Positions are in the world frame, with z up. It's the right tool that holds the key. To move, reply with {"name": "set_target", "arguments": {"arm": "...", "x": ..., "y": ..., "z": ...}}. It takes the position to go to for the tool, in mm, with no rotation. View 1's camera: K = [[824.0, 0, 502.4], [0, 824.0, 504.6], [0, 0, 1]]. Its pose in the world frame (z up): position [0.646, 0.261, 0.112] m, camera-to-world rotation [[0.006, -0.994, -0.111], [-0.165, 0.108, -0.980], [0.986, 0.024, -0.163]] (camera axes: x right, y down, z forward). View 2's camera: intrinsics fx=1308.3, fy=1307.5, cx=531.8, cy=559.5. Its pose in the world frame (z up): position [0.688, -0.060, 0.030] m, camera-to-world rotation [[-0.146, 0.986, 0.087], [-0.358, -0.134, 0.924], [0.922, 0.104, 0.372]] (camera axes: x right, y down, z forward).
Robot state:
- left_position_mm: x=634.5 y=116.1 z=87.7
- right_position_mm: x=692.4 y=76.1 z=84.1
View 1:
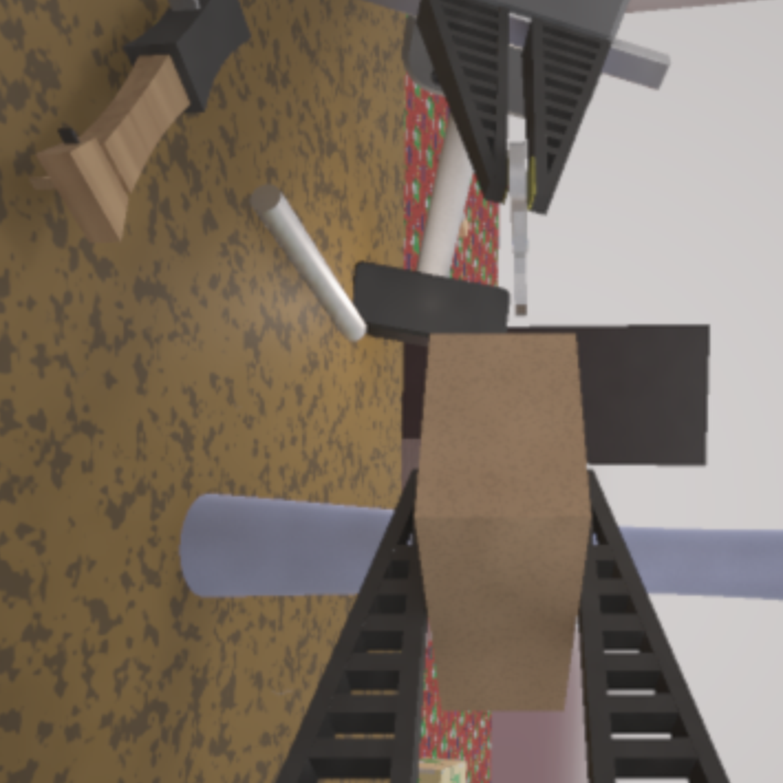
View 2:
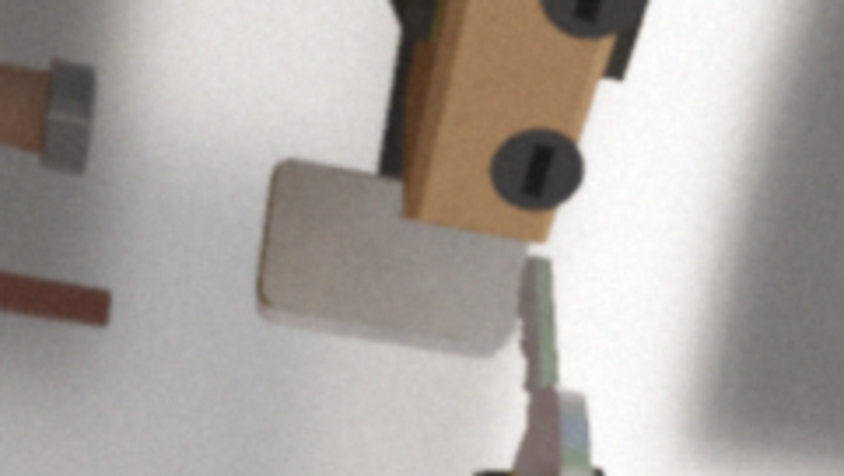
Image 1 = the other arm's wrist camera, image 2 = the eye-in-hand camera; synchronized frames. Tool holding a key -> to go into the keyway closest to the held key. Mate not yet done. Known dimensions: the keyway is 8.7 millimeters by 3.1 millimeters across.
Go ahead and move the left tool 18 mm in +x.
{"name": "set_target", "arguments": {"arm": "left", "x": 652.5, "y": 116.1, "z": 87.7}}
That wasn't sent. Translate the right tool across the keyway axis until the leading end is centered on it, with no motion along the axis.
{"name": "set_target", "arguments": {"arm": "right", "x": 694.9, "y": 78.2, "z": 87.0}}
